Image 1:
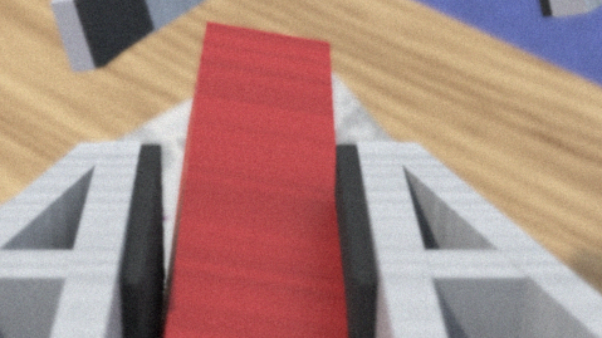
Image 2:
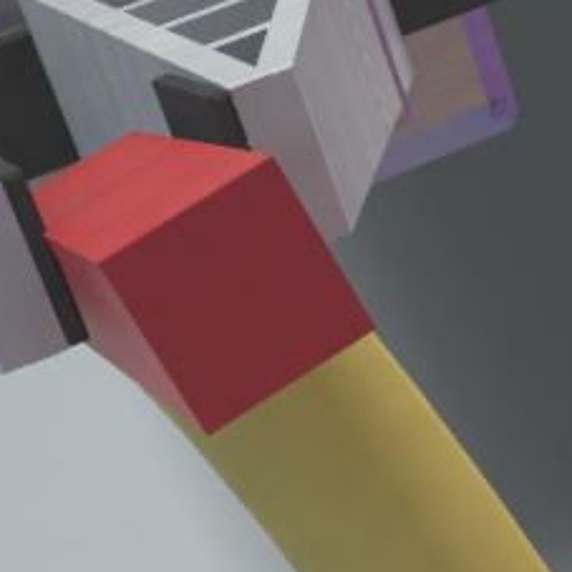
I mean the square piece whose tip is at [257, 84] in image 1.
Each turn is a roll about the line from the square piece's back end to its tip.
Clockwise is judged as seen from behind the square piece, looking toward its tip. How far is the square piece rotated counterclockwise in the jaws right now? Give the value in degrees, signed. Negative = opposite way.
-10
